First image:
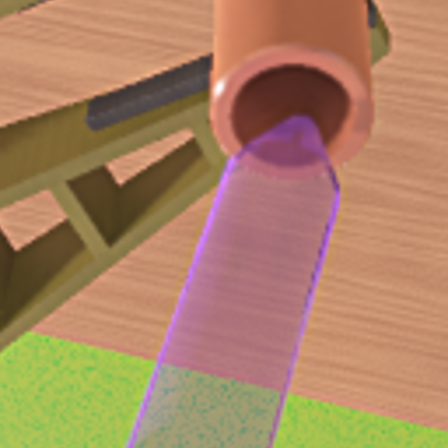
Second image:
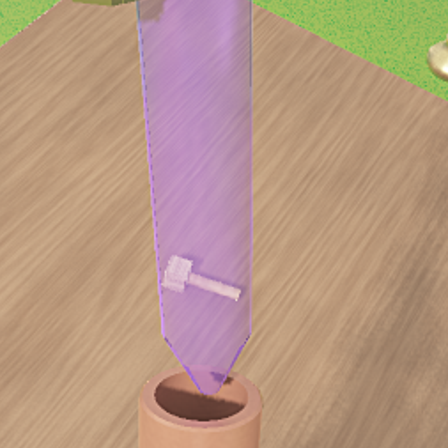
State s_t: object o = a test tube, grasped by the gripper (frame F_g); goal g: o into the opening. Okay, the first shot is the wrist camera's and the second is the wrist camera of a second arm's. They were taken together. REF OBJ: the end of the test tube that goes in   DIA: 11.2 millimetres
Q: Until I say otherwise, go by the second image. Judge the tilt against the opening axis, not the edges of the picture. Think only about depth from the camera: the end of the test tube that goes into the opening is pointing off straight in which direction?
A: Away from the camera

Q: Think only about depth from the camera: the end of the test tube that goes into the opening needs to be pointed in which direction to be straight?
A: Toward the camera

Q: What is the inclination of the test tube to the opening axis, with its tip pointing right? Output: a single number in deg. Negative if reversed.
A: 3.7

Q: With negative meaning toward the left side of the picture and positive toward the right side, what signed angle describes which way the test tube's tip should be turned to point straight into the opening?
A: -3.7°

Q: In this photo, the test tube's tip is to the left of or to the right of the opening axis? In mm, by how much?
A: right, 1.0 mm
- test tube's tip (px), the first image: (301, 127)
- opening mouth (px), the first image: (292, 116)
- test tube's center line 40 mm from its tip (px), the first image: (213, 407)
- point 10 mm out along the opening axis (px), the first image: (293, 176)
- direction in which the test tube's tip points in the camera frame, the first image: [0.24, -0.60, 0.76]
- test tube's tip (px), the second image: (209, 387)
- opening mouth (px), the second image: (201, 394)
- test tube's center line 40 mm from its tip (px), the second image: (198, 100)
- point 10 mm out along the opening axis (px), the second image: (204, 327)
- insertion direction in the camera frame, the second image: [-0.04, 0.85, 0.53]
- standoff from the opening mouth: 0.9 mm
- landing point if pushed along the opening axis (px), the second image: (209, 393)
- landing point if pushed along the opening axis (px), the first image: (301, 122)

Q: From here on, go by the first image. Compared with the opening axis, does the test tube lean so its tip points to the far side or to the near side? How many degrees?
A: near side, 1.1 degrees

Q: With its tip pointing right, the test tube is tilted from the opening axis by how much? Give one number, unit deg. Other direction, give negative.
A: 11.1

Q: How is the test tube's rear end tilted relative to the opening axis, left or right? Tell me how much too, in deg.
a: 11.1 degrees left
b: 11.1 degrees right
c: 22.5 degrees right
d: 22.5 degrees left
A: a
